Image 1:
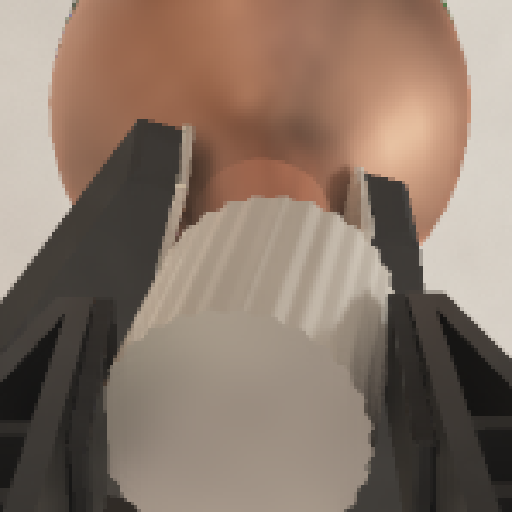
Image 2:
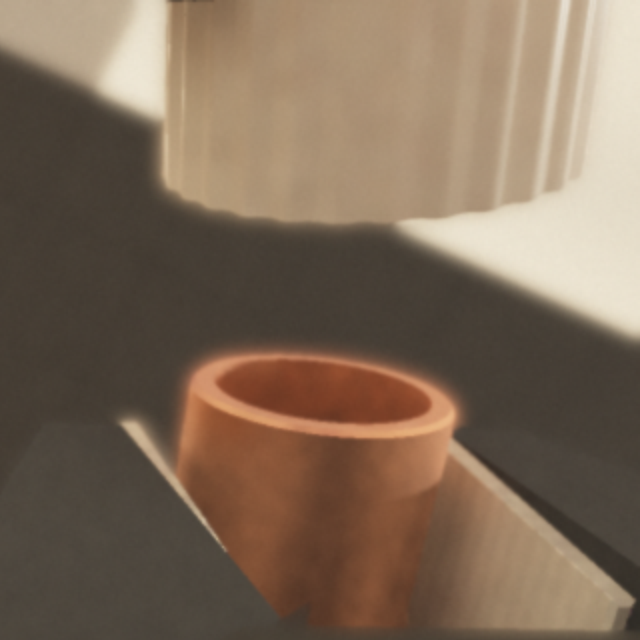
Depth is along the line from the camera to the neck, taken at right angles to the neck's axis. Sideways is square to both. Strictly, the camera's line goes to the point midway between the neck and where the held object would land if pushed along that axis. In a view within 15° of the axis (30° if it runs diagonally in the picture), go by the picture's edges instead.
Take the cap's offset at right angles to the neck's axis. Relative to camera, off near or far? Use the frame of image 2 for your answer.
Far

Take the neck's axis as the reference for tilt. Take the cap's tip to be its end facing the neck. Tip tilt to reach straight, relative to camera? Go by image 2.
6° toward the camera.

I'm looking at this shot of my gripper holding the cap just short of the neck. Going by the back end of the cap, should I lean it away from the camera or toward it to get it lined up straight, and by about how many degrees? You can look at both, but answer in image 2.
Away from the camera, 6°

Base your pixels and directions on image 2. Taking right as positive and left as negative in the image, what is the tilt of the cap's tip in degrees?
6°

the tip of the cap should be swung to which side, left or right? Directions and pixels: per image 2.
left

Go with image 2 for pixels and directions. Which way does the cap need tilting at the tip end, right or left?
Left
